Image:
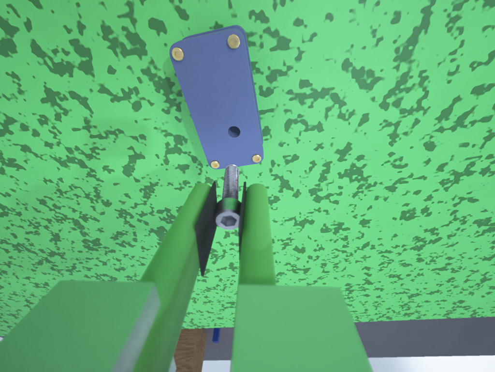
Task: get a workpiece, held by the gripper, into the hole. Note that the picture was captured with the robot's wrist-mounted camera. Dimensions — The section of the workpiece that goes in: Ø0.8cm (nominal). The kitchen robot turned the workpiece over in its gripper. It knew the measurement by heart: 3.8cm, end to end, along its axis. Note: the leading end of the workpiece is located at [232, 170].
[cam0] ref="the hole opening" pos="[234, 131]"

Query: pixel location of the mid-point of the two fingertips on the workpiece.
[230, 202]
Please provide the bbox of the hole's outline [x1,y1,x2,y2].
[227, 126, 240, 137]
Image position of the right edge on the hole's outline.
[240, 133]
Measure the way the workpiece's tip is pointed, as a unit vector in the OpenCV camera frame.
[-0.02, -0.61, 0.79]
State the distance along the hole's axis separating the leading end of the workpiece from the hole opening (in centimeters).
4.40 cm
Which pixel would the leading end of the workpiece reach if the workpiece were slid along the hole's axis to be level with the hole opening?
[237, 133]
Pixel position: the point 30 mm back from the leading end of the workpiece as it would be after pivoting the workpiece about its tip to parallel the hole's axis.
[226, 208]
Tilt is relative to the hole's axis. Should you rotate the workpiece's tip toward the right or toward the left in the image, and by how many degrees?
Toward the right, 2.5°
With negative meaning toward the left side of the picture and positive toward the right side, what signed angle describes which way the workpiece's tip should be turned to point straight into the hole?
+2.5°
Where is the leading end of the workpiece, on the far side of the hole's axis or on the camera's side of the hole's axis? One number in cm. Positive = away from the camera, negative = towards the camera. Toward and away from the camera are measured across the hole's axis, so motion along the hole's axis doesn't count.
0.08
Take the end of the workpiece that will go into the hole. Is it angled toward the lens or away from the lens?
Away from the lens
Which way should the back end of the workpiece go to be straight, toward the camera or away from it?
Away from the camera, by 2.1°.
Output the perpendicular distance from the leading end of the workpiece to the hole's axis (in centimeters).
0.26 cm
